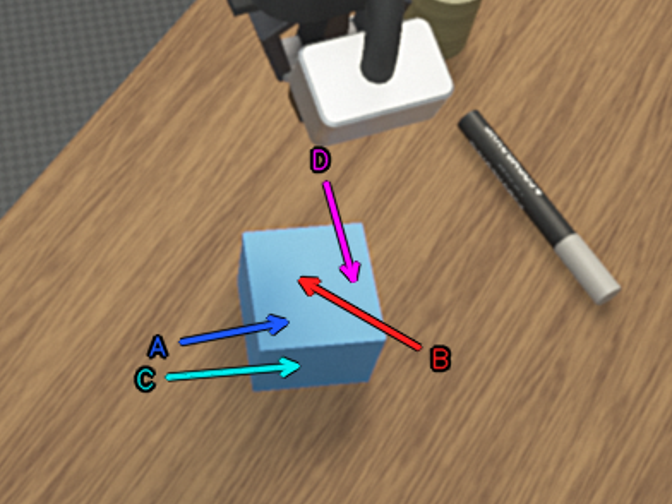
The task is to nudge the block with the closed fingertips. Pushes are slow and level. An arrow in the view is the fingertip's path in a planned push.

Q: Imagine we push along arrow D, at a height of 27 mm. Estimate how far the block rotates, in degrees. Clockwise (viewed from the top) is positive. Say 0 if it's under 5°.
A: 22
